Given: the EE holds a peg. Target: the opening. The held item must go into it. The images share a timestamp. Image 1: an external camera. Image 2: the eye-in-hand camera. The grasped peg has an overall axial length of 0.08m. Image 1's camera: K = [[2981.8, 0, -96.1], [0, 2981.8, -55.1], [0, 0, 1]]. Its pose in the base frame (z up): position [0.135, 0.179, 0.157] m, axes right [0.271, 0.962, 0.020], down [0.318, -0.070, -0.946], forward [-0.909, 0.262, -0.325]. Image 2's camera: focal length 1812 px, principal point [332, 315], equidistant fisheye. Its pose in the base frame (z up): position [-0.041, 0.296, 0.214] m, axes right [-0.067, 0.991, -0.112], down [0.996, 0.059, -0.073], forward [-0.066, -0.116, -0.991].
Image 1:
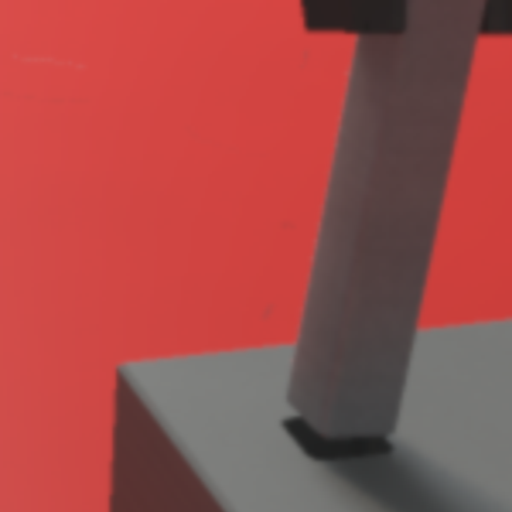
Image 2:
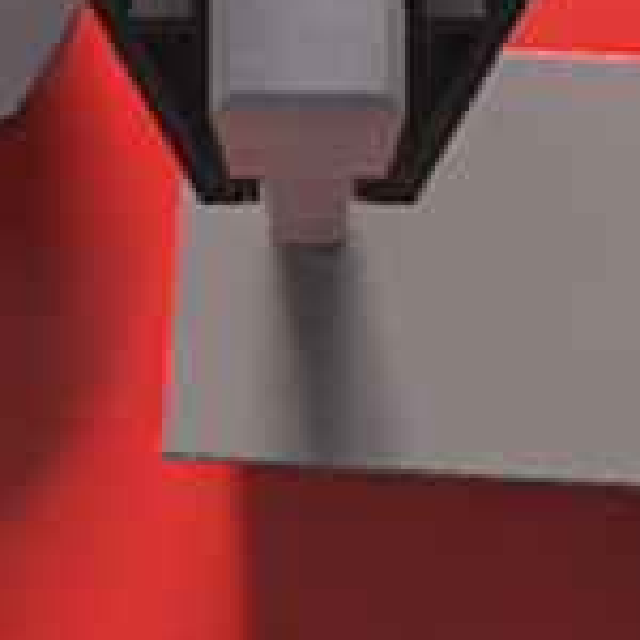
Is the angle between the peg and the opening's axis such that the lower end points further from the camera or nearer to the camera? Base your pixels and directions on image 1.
nearer
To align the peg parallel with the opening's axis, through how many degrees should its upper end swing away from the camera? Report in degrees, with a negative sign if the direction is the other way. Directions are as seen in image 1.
-3
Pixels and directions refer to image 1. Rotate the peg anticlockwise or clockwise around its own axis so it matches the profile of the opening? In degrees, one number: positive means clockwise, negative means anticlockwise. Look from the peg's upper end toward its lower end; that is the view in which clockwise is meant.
4
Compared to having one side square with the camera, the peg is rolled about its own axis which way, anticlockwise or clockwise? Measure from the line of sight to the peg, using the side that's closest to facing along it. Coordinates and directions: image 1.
anticlockwise
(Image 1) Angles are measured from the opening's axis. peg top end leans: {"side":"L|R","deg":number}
{"side":"R","deg":7}
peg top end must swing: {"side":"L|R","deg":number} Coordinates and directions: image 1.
{"side":"L","deg":7}
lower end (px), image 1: [339, 419]
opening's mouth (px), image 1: [337, 435]
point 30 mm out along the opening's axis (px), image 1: [363, 90]
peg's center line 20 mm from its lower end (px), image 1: [385, 190]
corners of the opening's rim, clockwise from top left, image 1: [276, 419], [360, 409], [399, 452], [312, 462]
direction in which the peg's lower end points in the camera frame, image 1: [-0.14, 0.95, 0.29]
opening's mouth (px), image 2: [309, 209]
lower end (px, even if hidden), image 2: [308, 207]
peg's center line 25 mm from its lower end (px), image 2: [308, 169]
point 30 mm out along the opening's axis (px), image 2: [262, 160]
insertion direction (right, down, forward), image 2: [0.11, 0.07, 0.99]
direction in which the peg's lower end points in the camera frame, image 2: [-0.01, 0.06, 1.00]
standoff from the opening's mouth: 1.5 mm
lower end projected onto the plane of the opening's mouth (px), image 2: [310, 209]
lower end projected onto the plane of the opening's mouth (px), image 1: [337, 435]
